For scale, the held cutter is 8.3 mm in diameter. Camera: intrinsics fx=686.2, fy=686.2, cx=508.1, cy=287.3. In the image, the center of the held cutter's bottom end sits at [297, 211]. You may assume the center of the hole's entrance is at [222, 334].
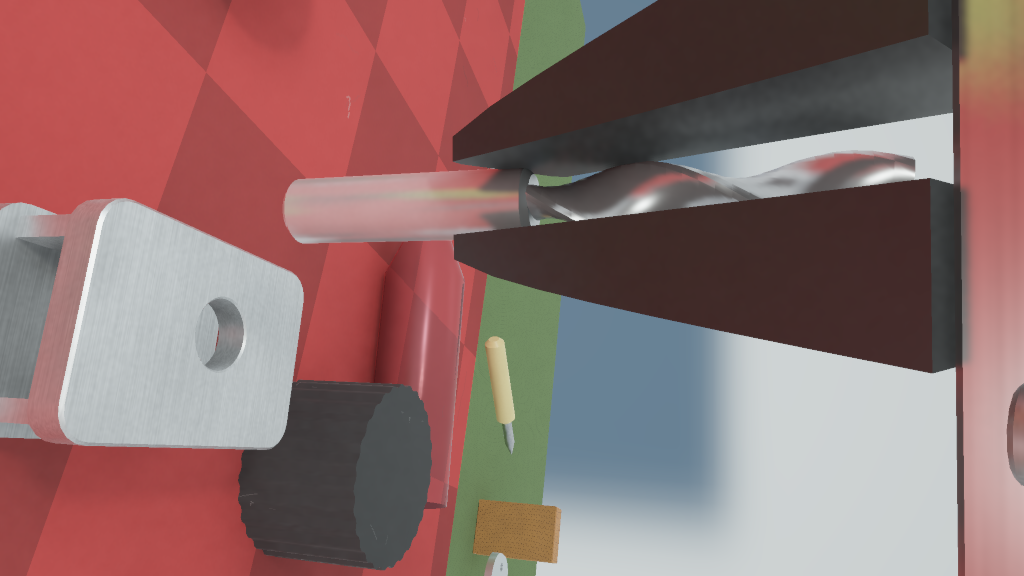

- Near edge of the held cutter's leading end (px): [282, 209]
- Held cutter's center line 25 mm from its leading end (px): [480, 204]
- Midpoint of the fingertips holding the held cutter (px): [510, 204]
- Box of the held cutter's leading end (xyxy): [282, 185, 311, 237]
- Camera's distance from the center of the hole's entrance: 11.3 cm
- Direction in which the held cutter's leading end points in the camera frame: [-0.96, 0.00, 0.28]
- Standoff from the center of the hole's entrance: 19.3 mm
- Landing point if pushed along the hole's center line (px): [174, 215]
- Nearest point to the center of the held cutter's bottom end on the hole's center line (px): [335, 337]

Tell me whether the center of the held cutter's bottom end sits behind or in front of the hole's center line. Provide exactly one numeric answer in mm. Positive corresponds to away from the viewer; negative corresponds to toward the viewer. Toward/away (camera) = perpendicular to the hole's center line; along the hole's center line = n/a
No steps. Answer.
-9.4

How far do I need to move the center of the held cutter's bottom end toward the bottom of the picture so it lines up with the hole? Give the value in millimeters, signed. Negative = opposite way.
+17.2

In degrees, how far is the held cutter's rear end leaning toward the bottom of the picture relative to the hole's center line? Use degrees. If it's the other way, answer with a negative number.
-0.2

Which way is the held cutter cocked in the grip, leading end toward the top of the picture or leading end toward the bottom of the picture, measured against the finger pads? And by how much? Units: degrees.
Up, 0.6 degrees
